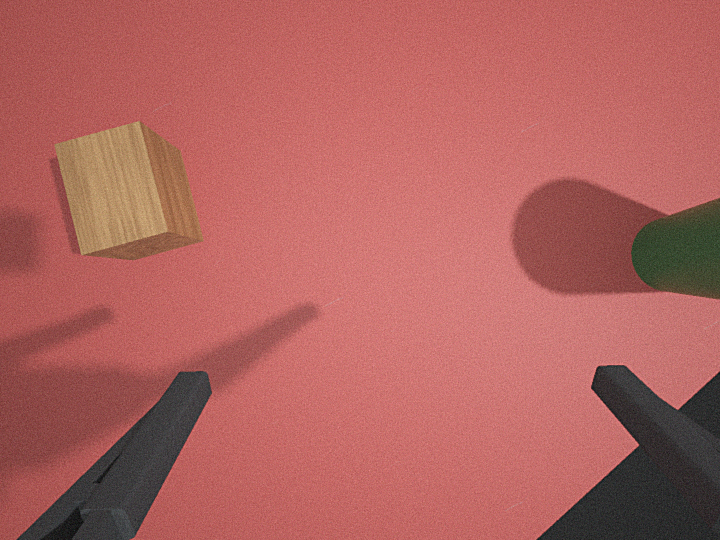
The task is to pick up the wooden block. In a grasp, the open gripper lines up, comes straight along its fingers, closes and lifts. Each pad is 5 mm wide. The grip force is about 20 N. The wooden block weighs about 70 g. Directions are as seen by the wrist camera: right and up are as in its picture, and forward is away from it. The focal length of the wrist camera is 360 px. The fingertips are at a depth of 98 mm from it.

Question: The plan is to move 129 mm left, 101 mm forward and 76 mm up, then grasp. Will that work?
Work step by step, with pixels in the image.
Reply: Open fingertips: (53, 187) and (240, 184)
Their height above the table: 29 mm
Way in: clear.
The fingers overlap it by 16 mm from their tips.
Width at the pads: 48 mm
Once gripped, the pads press on it about 10° from head-on.
Weight: about 70 g
Center of mass: (136, 197)
The pads can hold that.
Answer: Yes.

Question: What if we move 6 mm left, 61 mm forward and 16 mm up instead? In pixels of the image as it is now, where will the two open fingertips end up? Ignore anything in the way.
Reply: (253, 302) and (488, 298)

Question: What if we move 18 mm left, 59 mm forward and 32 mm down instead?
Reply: (224, 412) and (462, 409)
